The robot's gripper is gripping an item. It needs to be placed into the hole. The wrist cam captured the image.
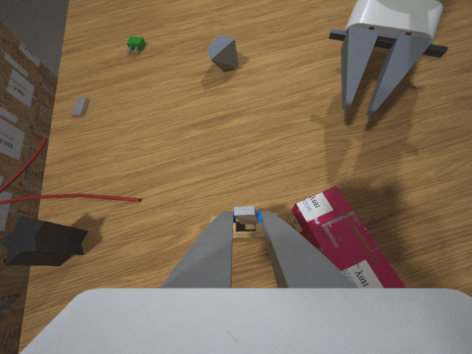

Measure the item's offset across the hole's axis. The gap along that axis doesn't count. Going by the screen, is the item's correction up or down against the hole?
The correction is down on the screen.
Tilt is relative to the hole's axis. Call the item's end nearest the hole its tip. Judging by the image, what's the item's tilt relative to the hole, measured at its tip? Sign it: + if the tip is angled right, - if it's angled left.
6°
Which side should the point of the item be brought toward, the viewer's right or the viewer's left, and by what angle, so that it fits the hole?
The viewer's left, 6°
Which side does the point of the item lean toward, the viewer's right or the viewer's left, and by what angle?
The viewer's right, 6°
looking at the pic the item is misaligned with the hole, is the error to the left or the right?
to the right
